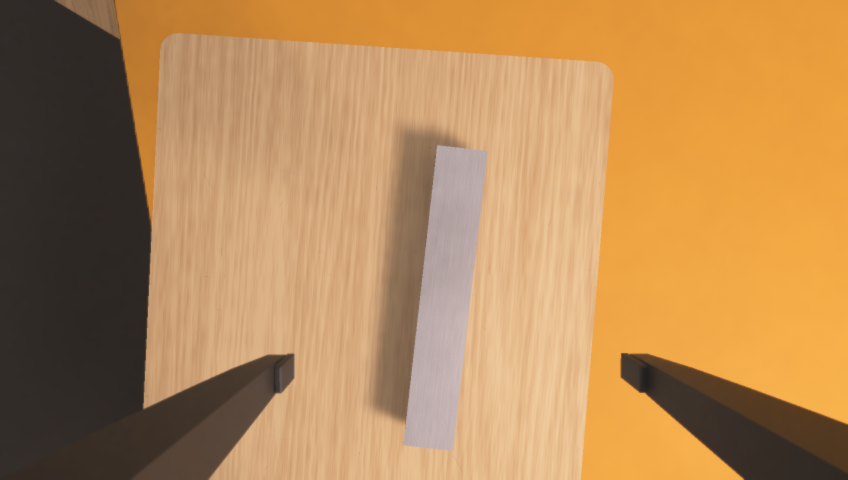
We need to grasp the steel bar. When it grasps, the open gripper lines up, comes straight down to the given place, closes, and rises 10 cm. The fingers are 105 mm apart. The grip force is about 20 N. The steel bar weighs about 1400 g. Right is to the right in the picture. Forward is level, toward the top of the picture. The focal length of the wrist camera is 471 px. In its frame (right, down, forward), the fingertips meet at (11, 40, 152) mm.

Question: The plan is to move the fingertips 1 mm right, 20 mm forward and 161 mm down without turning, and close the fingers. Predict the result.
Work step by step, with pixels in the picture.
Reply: Open fingertips: (363, 261) and (522, 261)
Their height above the table: 7 mm
Way in: clear.
The fingers overlap it by 24 mm from their tips.
Width at the pads: 31 mm
Once gripped, the pads press on it about 5° from head-on.
Weight: about 1400 g
Center of mass: (444, 295), 22 mm horizontally from the middle of where it's gripped
That's more twist than the pads can resist.
Answer: It swings in the fingers, since they grip too far from its center of mass.

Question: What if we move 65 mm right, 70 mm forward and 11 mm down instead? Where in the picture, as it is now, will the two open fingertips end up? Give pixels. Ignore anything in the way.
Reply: (491, 151) and (801, 150)

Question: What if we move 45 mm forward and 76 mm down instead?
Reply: (337, 225) and (556, 224)

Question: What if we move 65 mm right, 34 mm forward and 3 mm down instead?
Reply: (496, 260) and (819, 259)

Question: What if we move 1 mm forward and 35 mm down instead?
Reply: (319, 336) and (584, 335)

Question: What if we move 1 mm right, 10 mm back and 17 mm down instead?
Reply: (310, 379) and (601, 379)

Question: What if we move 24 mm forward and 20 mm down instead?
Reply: (309, 284) and (598, 284)

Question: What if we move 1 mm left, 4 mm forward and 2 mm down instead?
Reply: (294, 351) and (615, 351)

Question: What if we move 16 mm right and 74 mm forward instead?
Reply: (342, 136) and (673, 134)
